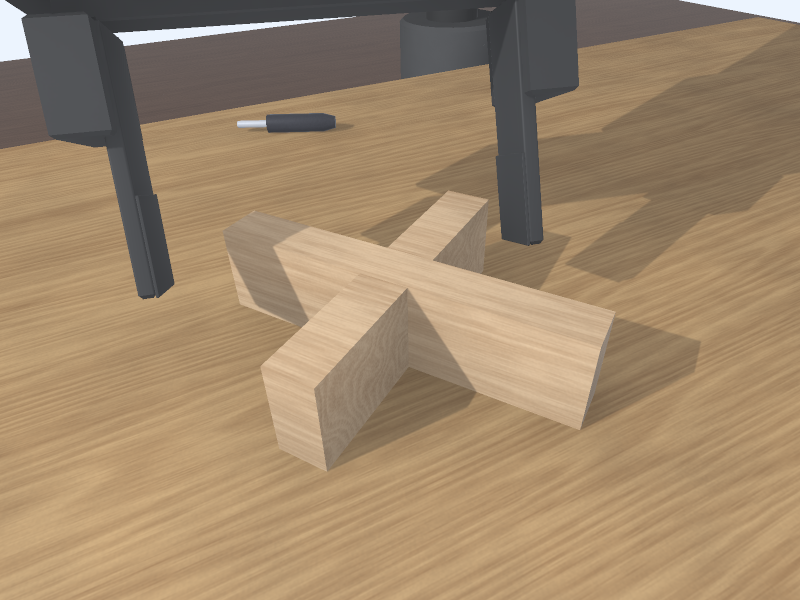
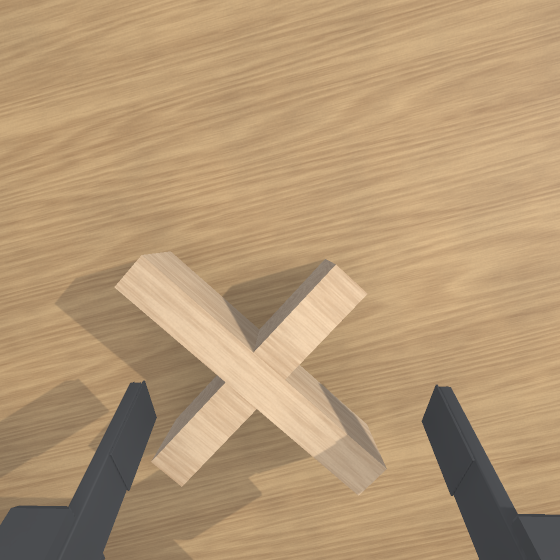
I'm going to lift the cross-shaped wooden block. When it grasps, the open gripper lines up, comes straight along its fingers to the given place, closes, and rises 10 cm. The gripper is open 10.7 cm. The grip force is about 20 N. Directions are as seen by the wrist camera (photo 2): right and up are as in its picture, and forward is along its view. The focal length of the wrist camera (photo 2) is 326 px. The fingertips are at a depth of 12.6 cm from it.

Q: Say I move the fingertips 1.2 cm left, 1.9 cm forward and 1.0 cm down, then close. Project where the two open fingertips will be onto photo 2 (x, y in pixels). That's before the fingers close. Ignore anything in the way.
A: [140, 406] and [381, 409]

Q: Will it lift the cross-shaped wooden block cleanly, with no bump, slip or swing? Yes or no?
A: Yes

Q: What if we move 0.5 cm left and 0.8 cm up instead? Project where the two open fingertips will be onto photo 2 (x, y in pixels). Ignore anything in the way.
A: [138, 379] and [415, 382]

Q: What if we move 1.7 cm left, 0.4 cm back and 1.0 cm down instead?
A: [101, 429] and [386, 433]

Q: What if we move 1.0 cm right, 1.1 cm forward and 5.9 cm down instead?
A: [185, 530] and [440, 534]
